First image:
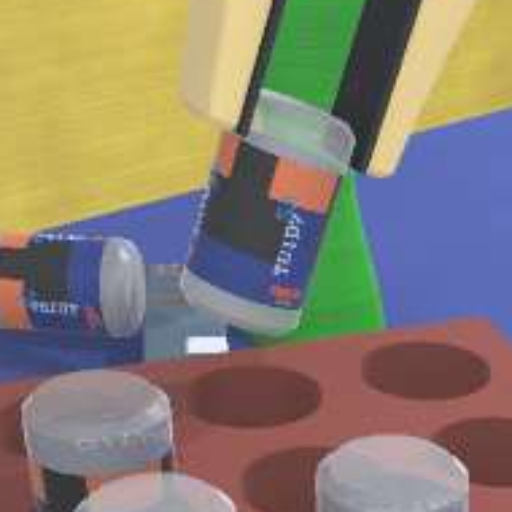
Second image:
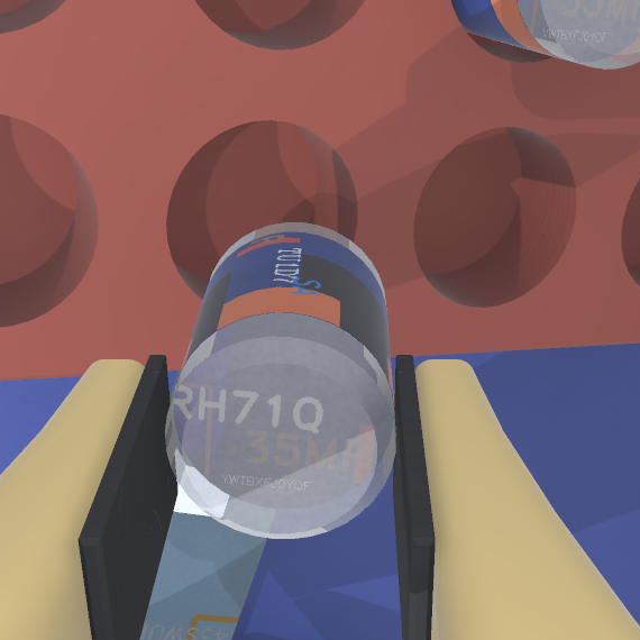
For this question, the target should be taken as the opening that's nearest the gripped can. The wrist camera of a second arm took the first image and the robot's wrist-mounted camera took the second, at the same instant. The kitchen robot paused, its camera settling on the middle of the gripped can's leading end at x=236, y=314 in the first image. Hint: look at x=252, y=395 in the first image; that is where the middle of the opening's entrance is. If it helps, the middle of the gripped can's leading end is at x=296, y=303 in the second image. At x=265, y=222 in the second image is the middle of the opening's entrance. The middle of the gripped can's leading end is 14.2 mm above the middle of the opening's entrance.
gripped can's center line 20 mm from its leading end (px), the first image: x=265, y=215
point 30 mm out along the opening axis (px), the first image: x=244, y=248
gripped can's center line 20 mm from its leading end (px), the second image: x=289, y=366
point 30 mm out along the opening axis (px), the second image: x=341, y=290
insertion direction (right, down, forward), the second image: [-0.37, -0.43, 0.83]
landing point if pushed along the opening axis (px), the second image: x=264, y=271
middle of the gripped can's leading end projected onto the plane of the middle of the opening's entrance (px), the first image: x=240, y=380
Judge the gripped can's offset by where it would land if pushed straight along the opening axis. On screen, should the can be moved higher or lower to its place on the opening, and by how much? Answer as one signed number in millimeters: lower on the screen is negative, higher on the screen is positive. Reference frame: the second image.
+7.3 mm
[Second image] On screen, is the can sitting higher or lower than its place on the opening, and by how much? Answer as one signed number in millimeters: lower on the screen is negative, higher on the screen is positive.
-7.3 mm
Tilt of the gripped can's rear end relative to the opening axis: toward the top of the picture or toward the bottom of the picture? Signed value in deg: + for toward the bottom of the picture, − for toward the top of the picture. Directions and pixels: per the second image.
+1
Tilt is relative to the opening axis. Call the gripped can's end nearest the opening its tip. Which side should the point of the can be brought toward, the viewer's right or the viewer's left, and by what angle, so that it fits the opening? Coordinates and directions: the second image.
The viewer's left, 22°
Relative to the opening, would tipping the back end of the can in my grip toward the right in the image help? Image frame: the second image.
Yes
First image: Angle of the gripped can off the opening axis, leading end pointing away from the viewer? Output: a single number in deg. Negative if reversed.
-9
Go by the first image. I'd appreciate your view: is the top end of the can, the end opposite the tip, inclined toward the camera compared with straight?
No
